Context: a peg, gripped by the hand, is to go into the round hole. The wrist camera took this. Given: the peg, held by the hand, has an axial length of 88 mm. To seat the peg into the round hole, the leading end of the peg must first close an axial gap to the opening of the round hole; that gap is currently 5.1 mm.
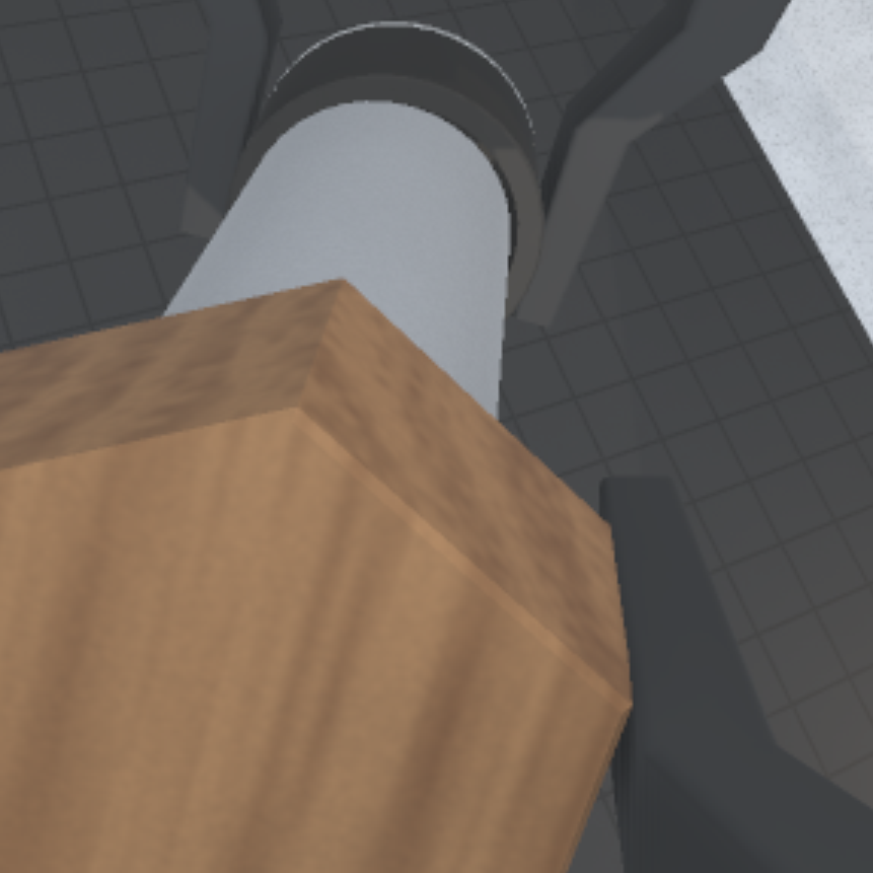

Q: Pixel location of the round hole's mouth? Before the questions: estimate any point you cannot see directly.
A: (386, 229)
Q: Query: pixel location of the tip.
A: (378, 228)
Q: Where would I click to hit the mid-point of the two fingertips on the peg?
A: (257, 565)
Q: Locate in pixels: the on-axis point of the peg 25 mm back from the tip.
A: (348, 319)
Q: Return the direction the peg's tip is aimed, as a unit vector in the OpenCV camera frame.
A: [-0.02, -0.34, 0.94]
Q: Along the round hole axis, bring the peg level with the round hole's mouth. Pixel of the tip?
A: (381, 212)
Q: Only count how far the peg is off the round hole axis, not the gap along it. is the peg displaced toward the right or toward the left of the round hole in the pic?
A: toward the left
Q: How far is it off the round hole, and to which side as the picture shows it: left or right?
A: 1 mm to the left
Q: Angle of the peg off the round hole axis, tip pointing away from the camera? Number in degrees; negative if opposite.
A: 0
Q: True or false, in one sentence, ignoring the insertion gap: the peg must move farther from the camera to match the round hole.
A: True, it must move farther from the camera.
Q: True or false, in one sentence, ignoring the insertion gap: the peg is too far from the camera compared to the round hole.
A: False, it is not too far from the camera.
